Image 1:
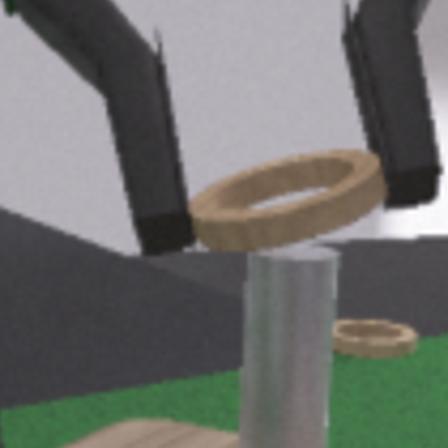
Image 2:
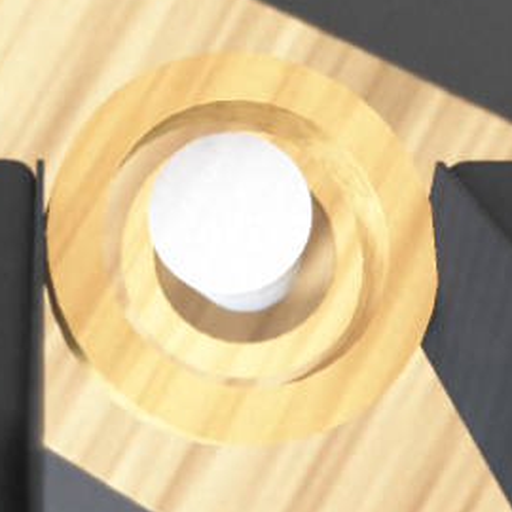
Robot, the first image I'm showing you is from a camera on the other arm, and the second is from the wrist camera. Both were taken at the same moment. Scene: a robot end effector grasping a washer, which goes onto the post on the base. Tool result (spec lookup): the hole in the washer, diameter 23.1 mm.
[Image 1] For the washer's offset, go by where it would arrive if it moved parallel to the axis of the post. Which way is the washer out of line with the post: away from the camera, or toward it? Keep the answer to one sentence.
It is out of line away from the camera.
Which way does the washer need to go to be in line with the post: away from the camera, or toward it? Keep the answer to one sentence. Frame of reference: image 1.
It needs to go toward the camera.
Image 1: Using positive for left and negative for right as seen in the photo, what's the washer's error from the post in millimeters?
+0.7 mm
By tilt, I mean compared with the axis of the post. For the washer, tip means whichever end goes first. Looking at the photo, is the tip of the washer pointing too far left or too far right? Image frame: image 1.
It's pointing too far right.
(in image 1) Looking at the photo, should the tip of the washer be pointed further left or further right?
It should be pointed further left.
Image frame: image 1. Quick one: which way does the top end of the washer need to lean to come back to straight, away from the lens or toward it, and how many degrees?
Away from the lens, 8.8°
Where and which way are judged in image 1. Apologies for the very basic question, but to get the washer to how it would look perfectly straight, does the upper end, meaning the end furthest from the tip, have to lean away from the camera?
Yes
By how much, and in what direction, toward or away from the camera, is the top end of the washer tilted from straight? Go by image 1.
8.8° toward the camera
